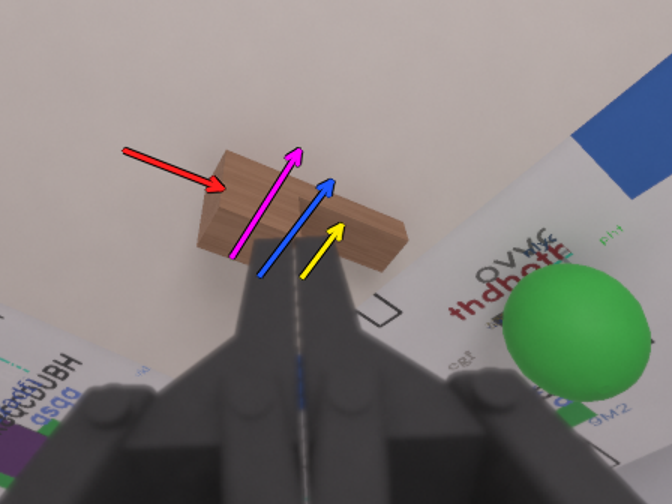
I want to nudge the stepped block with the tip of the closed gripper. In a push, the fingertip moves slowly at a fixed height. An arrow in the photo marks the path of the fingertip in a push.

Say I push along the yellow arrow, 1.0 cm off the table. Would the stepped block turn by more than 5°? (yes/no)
yes
